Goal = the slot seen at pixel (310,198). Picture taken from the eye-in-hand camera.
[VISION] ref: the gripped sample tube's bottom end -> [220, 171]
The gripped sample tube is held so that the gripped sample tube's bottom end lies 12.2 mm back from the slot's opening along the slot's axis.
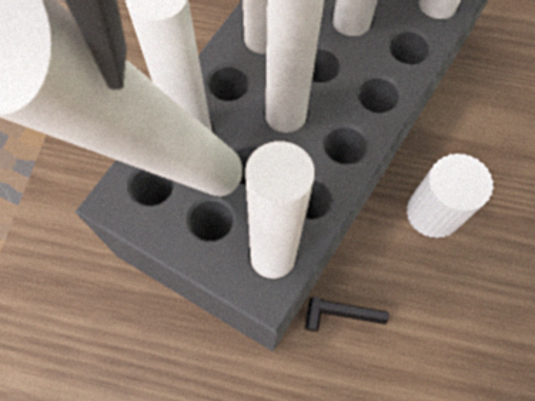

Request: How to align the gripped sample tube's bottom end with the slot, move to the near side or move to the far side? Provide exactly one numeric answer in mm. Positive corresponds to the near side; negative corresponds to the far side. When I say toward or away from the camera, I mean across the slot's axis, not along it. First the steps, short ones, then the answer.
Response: Tip at [220, 171], slot at [310, 198]
Gap along the axis ≈ 12.2 mm
Pushed straight in, it lands at [223, 191]
Its miss has a component of 4.2 px to the far side
Scale that way ≈ 2.31 px/mm
Offset = 4.2 / 2.31 = 1.8 mm
So: +1.8

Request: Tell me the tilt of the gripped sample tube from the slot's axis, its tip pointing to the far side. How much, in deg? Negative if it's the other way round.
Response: +26

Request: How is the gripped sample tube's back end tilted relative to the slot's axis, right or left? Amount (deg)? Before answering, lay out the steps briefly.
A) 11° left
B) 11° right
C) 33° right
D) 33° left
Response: Tip at [220, 171]
50 mm back along its center line: [153, 132]
If it were straight, that would be at [196, 31]
The difference has a component of 41.8 px left
At about 4.38 px/mm, that's 41.8 / 4.38 = 9.5 mm
Its back end leans asin(9.5 / 50) = 11° that way, so its tip points right
So: A

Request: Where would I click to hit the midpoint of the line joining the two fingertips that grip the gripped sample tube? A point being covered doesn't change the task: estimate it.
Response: [52, 72]

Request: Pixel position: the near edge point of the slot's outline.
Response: [310, 218]

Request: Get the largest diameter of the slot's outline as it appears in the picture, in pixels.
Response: 44 px

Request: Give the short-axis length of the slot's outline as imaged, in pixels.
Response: 39 px

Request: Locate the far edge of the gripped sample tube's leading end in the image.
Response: [218, 149]

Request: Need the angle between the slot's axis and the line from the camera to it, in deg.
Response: 32°

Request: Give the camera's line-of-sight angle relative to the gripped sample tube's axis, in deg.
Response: 20°

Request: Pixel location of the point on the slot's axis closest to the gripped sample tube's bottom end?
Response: [315, 178]
